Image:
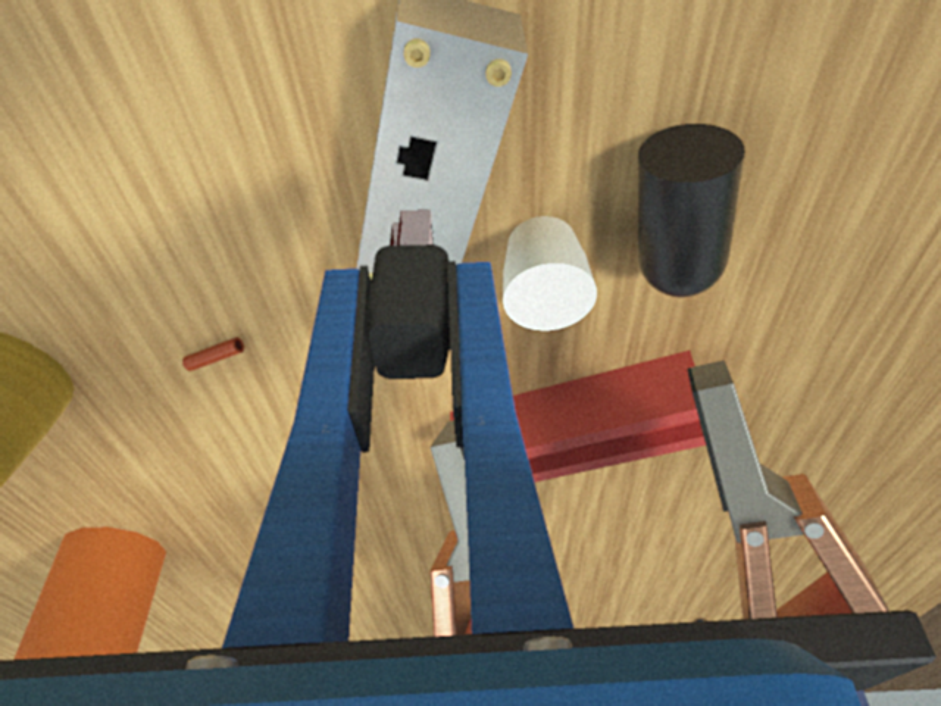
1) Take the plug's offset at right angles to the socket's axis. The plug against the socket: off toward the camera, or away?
toward the camera
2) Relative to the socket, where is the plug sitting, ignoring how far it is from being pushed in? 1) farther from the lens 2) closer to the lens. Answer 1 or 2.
2
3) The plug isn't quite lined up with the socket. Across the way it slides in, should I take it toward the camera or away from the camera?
away
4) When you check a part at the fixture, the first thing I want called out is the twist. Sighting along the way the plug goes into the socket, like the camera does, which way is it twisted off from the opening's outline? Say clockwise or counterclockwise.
counterclockwise
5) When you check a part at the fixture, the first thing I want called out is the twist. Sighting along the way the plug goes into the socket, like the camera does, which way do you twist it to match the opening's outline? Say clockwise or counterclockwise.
clockwise
